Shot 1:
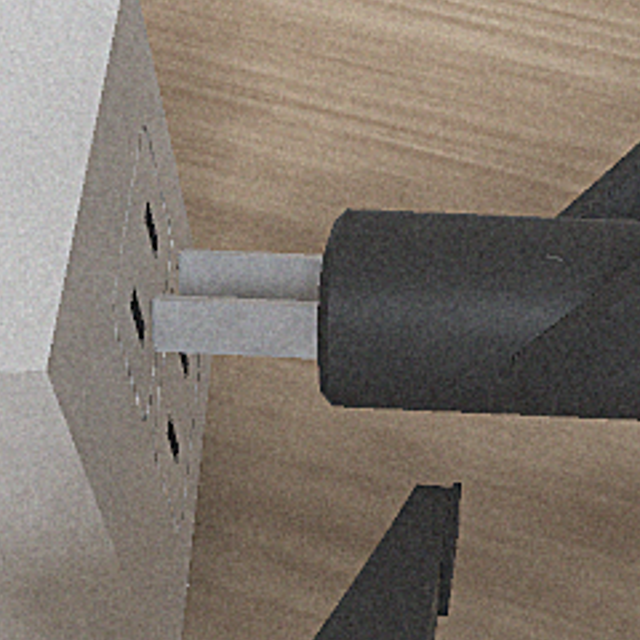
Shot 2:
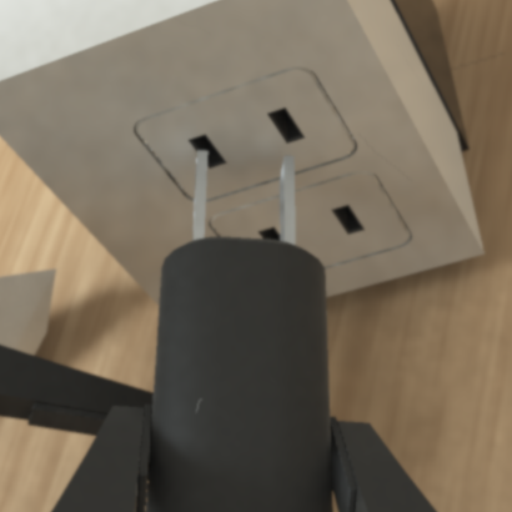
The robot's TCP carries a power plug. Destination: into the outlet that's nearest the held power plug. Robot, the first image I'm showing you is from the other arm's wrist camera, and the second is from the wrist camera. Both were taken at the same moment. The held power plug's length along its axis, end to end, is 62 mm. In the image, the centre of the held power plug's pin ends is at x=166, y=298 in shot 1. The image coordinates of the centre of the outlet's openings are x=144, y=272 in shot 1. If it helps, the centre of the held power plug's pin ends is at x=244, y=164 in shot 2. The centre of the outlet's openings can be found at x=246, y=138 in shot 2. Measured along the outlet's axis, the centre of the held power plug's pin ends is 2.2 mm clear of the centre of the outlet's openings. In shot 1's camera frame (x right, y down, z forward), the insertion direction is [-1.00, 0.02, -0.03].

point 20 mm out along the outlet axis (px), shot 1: x=319, y=268
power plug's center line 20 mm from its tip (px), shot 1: x=339, y=305
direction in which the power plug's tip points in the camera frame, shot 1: [-1.00, -0.04, 0.02]
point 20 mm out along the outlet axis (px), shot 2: x=255, y=250
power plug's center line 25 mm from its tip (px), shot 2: x=241, y=310
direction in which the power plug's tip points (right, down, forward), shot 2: [0.07, -0.78, 0.63]
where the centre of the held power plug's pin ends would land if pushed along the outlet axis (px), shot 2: x=243, y=152
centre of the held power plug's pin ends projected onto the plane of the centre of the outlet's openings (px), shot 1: x=147, y=298
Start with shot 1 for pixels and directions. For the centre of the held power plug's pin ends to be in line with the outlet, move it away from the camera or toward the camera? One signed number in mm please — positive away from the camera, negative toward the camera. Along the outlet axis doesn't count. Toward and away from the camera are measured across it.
-1.2
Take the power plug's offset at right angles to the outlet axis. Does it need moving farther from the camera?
No.
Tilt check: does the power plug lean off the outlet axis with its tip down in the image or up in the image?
up
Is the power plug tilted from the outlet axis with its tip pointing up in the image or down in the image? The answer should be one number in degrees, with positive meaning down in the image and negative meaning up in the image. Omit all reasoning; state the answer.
-4
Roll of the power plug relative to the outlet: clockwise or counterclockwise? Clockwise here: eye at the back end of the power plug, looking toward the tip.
clockwise
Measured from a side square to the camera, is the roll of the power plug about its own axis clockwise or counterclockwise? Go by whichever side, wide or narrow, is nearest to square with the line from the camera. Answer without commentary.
counterclockwise
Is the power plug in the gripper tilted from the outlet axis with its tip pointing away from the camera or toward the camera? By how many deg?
3° away
